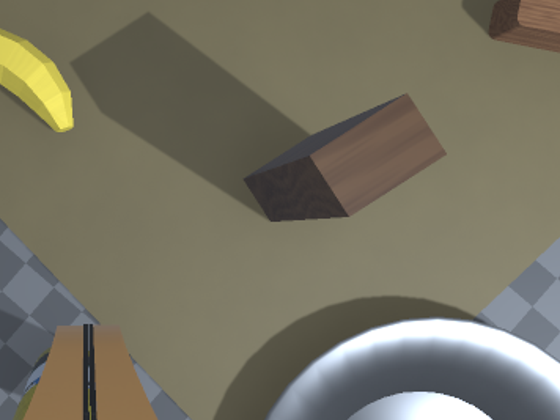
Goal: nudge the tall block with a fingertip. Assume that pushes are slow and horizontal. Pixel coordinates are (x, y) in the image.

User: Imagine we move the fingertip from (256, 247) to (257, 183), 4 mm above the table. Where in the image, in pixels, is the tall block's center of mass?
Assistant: (326, 168)

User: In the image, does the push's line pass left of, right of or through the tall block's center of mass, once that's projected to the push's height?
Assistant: Left of it

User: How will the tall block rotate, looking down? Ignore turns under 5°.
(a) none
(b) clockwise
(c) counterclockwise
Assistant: b
